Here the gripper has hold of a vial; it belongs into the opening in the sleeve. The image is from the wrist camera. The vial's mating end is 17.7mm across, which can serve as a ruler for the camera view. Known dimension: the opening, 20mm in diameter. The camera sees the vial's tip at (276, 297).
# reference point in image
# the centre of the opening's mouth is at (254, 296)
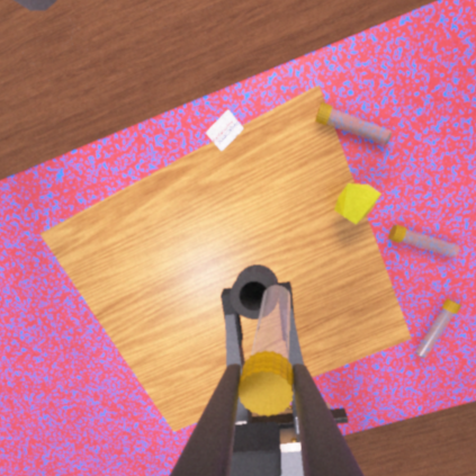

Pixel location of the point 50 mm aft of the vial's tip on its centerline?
(272, 336)

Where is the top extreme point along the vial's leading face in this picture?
(276, 285)

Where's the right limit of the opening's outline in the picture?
(269, 296)

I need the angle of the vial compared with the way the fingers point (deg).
4 deg

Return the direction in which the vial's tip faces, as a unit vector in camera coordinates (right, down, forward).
[0.08, -0.41, 0.91]

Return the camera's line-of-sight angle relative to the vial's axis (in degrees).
24 deg

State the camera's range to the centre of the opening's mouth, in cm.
22.1 cm

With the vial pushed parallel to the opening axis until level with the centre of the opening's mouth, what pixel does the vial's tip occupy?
(276, 296)

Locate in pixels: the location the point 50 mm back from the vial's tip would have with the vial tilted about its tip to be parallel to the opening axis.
(278, 313)

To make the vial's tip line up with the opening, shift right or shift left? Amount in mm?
Left, 15 mm

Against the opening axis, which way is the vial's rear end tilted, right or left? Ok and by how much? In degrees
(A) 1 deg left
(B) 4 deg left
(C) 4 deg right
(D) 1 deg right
B

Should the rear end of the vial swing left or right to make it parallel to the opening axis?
Right

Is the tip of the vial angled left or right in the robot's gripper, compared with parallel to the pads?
Right

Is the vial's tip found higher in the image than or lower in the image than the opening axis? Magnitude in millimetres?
0 mm

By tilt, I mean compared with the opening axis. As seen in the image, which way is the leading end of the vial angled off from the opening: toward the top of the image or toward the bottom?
top

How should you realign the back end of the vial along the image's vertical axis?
Tilt it up

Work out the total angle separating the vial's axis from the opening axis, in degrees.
15 deg
